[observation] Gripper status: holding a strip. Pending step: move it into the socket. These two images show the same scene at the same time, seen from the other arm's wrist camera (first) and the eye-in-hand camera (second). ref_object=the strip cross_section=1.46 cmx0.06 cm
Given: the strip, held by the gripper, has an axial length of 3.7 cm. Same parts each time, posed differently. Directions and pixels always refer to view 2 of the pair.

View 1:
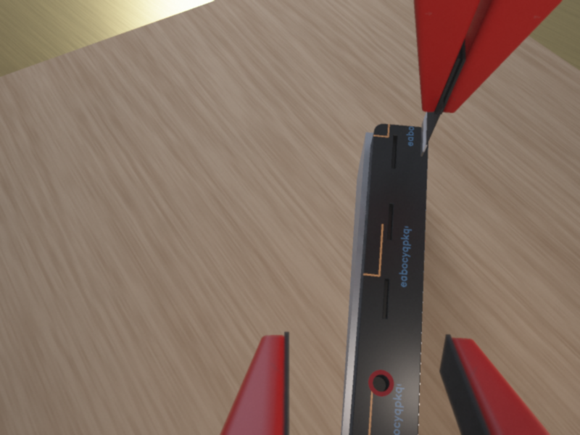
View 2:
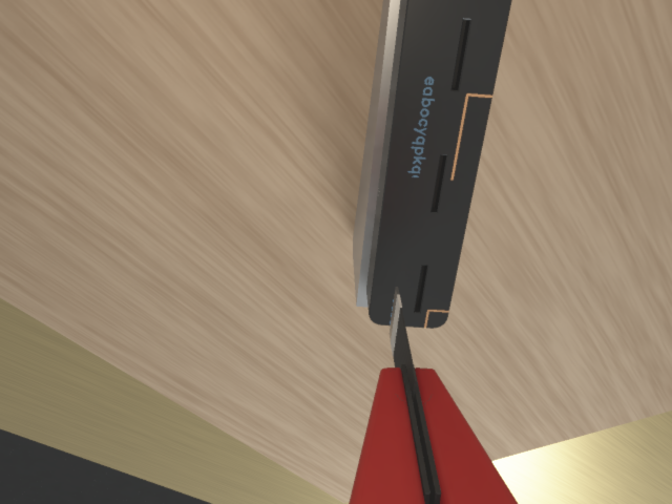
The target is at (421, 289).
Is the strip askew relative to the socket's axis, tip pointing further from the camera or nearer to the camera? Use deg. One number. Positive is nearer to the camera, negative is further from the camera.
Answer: 0

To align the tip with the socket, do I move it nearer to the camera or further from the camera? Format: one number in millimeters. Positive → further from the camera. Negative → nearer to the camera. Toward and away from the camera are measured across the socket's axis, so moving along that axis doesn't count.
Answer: 3

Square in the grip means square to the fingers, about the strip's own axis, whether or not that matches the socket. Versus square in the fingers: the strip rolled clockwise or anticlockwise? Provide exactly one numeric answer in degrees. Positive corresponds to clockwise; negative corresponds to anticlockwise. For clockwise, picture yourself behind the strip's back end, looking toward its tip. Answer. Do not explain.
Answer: 3

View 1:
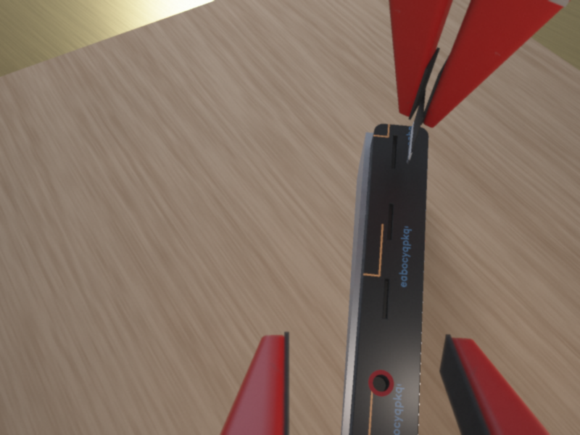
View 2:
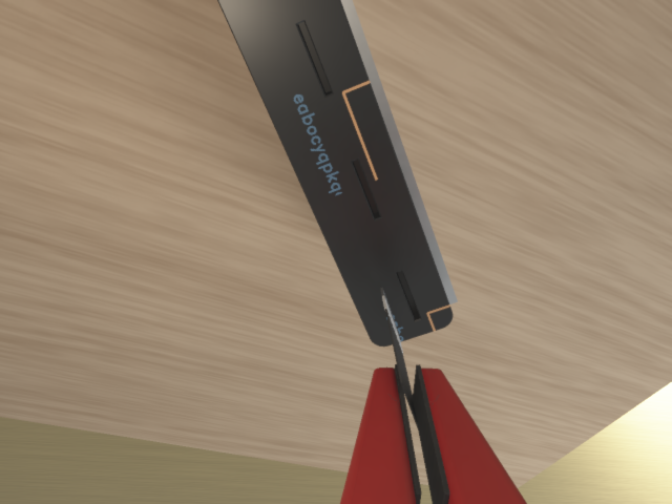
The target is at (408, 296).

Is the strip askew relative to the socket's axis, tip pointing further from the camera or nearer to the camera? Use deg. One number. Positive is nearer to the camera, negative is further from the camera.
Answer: 1

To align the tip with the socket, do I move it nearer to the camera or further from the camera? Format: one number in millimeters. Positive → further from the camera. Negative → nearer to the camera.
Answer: -3

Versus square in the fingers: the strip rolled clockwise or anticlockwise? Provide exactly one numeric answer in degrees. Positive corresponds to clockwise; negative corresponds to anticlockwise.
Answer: -20

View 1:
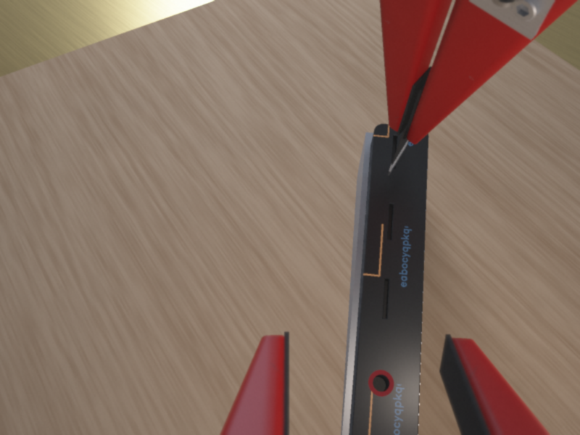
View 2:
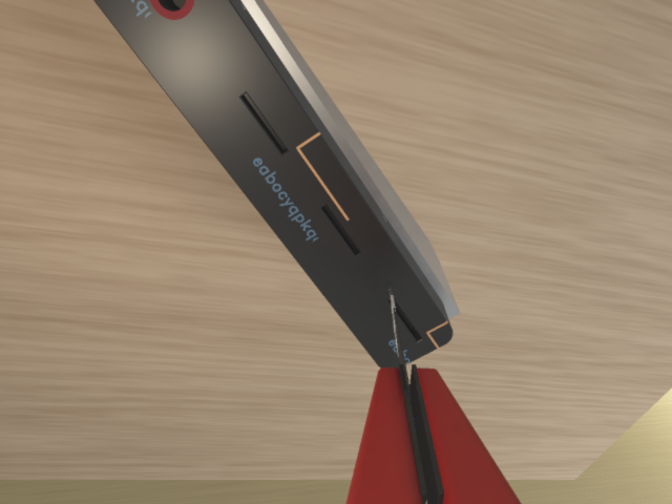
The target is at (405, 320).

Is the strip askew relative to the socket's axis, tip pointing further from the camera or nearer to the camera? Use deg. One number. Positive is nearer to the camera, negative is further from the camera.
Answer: 0

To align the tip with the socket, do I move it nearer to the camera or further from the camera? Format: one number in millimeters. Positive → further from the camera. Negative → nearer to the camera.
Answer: 4

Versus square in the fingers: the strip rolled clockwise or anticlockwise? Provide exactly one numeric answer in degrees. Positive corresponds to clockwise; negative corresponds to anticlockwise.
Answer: -9

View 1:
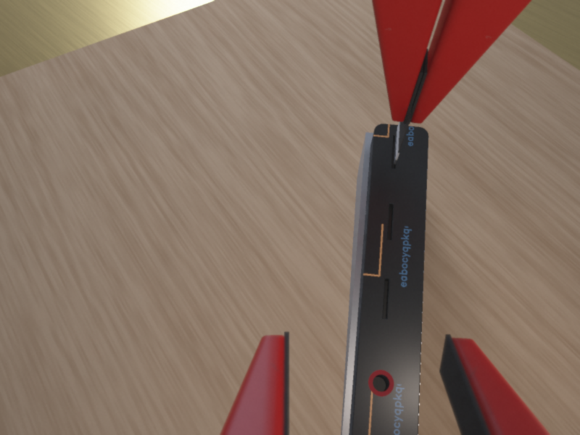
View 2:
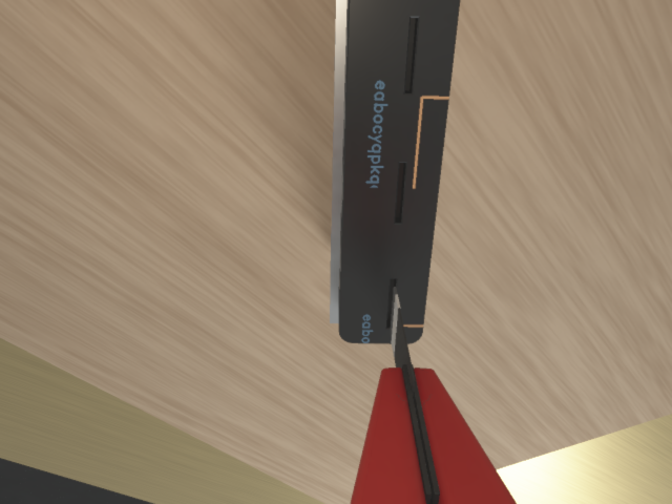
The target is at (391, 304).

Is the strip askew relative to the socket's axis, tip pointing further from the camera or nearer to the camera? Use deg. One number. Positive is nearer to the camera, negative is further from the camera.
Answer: 0

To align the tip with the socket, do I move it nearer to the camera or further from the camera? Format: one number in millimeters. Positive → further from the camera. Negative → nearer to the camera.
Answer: 0

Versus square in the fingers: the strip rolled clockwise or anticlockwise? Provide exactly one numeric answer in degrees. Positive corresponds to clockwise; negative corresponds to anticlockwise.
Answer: 0

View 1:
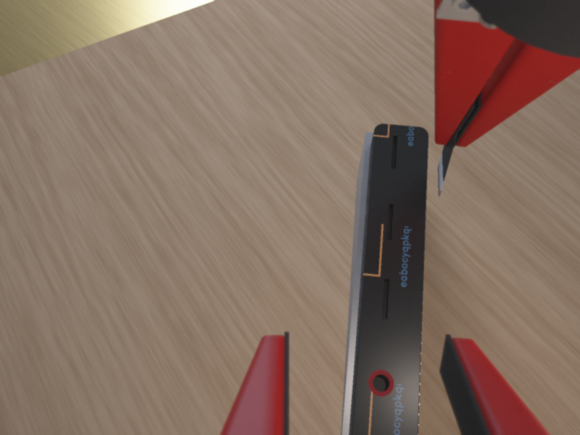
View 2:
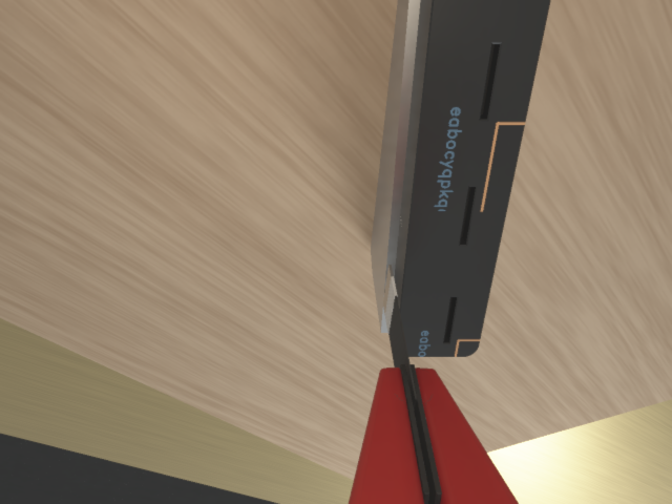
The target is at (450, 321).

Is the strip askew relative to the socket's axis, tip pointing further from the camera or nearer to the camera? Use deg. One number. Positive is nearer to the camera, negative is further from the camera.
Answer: 14

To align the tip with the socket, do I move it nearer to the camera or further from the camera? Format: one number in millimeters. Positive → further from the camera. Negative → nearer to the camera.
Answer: 18

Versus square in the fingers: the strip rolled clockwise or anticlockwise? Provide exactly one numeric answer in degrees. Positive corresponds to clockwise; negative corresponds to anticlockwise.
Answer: 1

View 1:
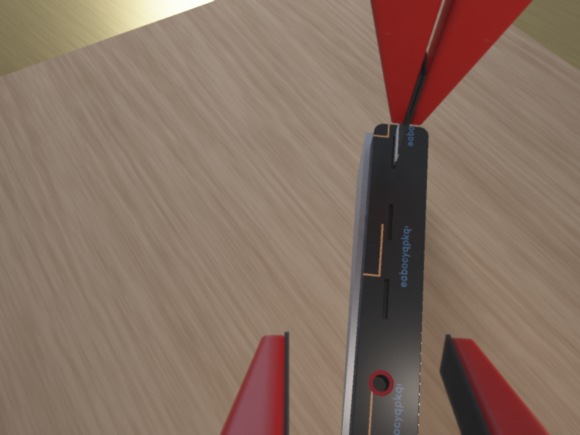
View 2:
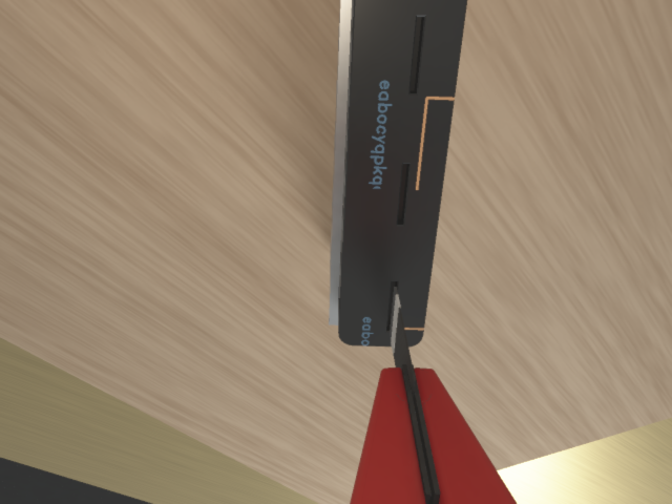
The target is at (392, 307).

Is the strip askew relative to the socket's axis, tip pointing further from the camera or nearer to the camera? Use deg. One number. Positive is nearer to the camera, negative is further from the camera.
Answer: 0

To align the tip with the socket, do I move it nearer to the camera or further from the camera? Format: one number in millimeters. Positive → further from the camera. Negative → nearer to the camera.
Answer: 0

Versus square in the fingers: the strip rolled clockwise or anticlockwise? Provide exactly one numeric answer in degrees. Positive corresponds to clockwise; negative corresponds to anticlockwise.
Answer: 1
